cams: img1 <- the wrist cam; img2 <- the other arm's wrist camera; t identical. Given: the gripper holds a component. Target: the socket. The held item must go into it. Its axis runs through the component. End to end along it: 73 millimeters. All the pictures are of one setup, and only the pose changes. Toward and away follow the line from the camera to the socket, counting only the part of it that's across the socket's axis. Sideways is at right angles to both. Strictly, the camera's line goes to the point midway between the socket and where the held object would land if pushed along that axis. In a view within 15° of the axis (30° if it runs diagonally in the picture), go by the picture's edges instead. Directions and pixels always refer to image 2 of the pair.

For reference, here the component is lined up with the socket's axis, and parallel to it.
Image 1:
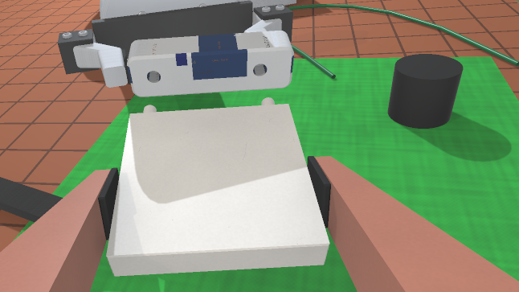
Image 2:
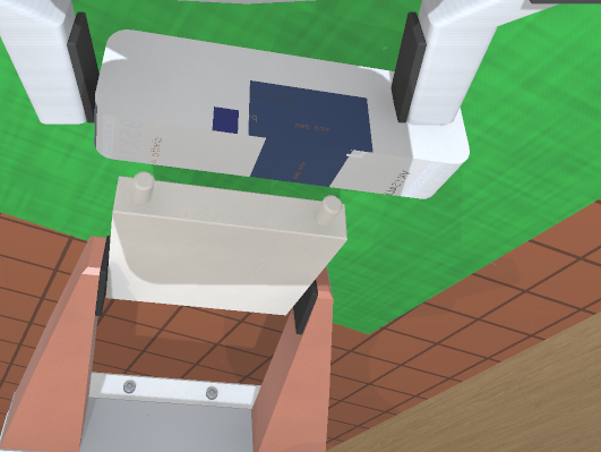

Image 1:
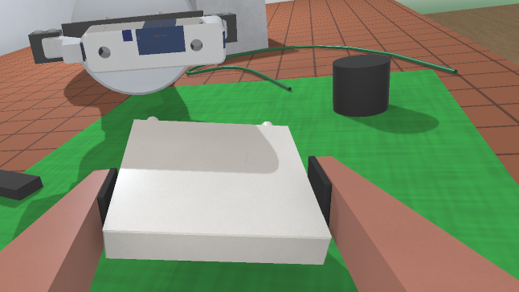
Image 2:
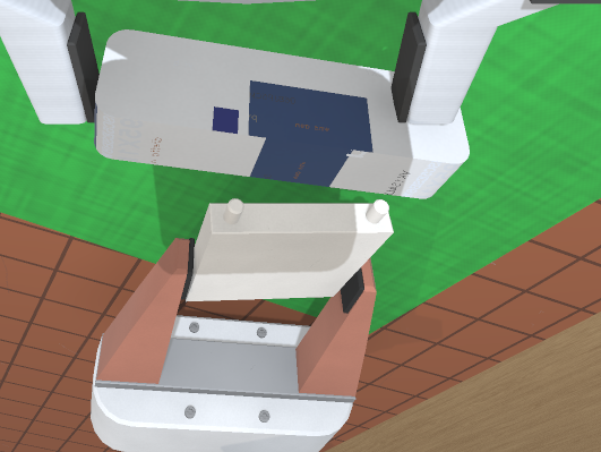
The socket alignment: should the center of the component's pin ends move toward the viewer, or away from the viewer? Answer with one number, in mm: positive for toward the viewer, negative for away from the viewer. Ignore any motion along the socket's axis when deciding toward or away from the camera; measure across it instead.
26.6
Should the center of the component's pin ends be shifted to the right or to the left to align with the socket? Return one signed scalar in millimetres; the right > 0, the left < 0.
-18.6
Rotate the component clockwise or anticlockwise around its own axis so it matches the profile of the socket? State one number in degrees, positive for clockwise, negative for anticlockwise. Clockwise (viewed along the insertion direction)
-7
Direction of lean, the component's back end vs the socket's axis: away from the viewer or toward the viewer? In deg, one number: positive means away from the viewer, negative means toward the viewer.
0
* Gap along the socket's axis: 56.7 mm

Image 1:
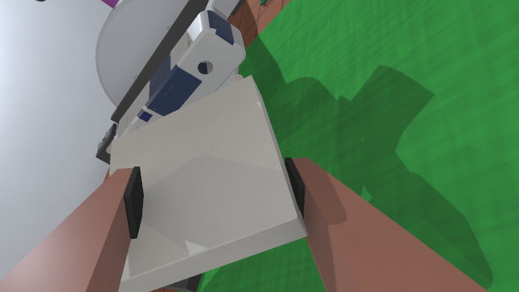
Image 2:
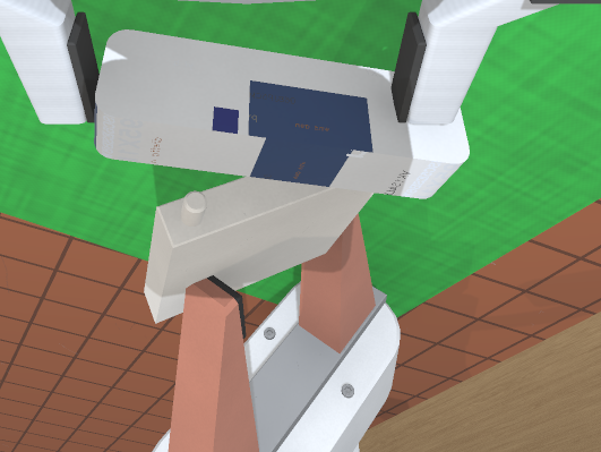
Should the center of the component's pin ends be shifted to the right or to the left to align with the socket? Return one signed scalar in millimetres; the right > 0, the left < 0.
-8.5
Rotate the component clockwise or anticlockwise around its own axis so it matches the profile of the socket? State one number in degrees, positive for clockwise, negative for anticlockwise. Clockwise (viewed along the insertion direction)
-27
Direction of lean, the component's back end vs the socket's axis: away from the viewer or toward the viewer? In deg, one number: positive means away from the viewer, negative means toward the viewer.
3
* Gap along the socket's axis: 8.2 mm
